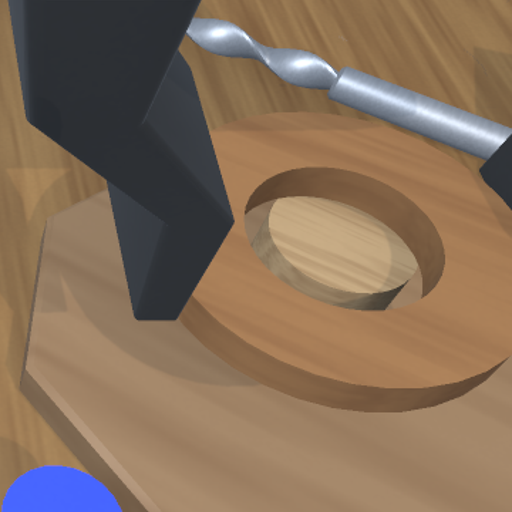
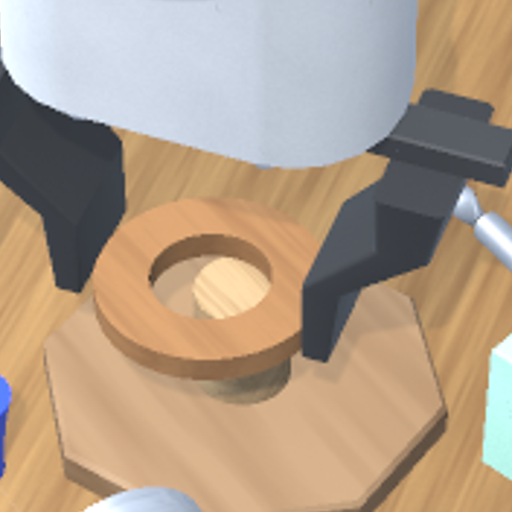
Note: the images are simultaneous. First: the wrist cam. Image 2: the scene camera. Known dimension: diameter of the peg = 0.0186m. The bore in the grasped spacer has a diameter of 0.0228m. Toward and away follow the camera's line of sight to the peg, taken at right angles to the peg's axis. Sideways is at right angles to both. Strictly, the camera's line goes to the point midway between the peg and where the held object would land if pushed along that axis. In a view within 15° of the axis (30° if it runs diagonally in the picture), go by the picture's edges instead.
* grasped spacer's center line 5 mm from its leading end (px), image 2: [210, 277]
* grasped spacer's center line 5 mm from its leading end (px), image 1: [340, 237]
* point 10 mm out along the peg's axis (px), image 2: [244, 249]
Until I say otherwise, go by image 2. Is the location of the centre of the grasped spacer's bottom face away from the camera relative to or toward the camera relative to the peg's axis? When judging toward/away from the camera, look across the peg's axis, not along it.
toward
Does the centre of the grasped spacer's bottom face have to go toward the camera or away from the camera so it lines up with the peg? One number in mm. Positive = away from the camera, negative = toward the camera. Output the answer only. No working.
3
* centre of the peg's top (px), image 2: [243, 289]
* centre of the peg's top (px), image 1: [343, 236]
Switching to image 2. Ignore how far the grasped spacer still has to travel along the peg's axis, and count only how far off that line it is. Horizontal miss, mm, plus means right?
-6 mm
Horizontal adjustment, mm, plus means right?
6 mm
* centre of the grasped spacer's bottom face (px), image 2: [211, 297]
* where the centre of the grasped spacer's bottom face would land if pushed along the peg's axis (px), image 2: [211, 301]
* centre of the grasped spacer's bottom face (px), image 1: [324, 263]
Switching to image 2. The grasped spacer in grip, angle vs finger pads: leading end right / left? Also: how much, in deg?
right, 1.9°
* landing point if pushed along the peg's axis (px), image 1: [321, 267]
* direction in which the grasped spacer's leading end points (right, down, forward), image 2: [0.01, 0.79, 0.62]
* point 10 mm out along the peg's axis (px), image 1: [379, 182]
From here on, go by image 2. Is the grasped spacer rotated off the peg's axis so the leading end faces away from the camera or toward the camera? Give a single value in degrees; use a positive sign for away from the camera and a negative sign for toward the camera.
-0.6
